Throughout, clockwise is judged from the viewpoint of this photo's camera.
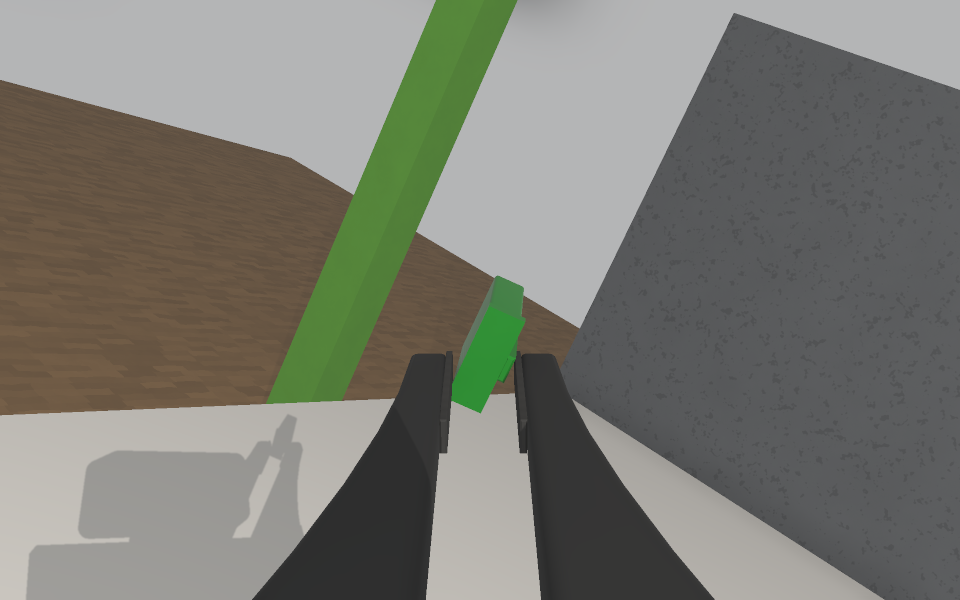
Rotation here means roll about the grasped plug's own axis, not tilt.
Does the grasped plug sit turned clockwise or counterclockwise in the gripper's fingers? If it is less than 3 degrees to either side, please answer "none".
Clockwise
